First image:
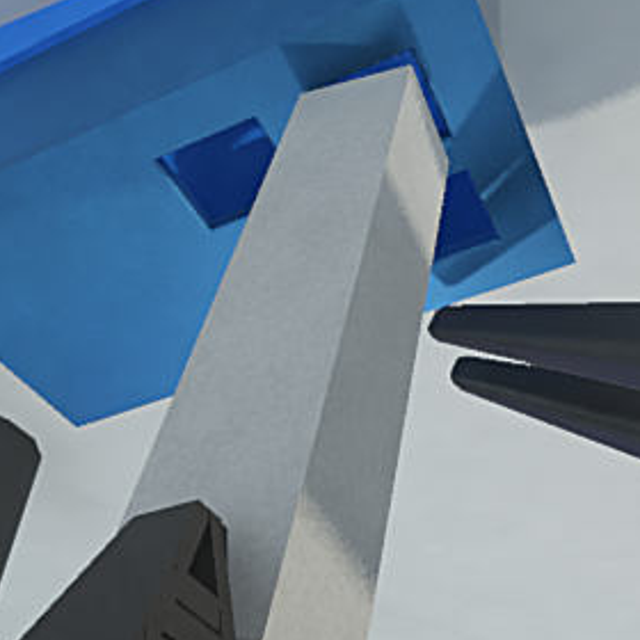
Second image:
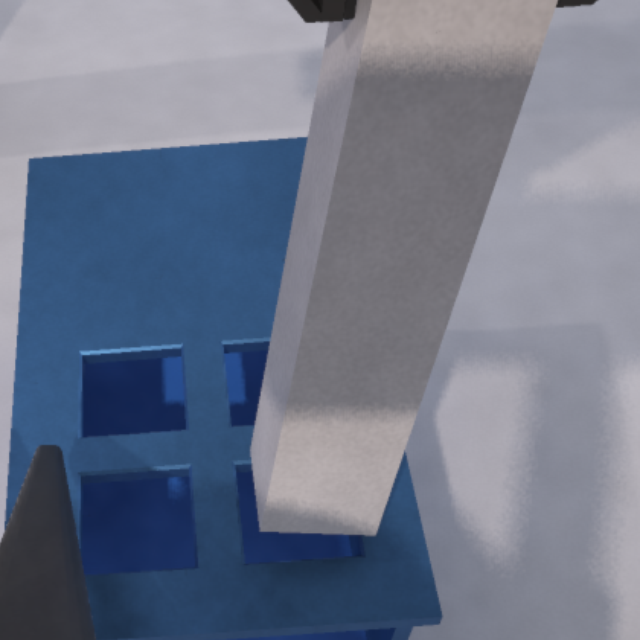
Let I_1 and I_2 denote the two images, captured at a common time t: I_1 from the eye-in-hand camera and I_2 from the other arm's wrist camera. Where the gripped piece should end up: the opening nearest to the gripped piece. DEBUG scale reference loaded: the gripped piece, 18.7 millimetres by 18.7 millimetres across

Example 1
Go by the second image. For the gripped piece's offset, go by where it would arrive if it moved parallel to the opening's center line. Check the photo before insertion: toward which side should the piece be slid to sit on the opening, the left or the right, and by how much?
The left, 2.0 mm
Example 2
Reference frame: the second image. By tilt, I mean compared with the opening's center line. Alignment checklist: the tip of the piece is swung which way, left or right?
left
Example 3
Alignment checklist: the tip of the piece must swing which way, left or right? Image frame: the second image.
right
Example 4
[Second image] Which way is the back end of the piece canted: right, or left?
It's canted right.
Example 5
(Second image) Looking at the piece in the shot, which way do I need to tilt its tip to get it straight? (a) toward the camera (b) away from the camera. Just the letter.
b
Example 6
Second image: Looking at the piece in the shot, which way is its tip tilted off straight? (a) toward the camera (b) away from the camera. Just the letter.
a
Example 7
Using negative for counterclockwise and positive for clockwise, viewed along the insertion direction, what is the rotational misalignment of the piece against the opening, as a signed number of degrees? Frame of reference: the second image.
+1.6°
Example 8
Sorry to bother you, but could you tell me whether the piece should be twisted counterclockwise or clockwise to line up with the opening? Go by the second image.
Counterclockwise
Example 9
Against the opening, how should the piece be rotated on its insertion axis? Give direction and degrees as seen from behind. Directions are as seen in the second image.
Anticlockwise 1.6°
